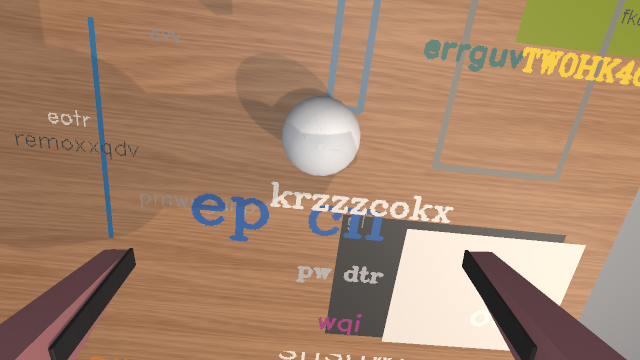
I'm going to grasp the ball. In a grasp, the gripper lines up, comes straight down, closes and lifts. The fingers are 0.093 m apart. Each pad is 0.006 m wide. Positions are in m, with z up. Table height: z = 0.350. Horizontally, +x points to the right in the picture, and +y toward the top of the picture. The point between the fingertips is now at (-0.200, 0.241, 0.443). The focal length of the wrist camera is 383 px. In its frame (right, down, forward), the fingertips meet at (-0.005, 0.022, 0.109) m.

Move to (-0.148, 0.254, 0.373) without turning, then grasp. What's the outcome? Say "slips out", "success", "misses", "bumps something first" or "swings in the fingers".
bumps something first

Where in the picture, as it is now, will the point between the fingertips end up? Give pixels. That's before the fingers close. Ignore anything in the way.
(420, 144)

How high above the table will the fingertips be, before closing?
0.023 m
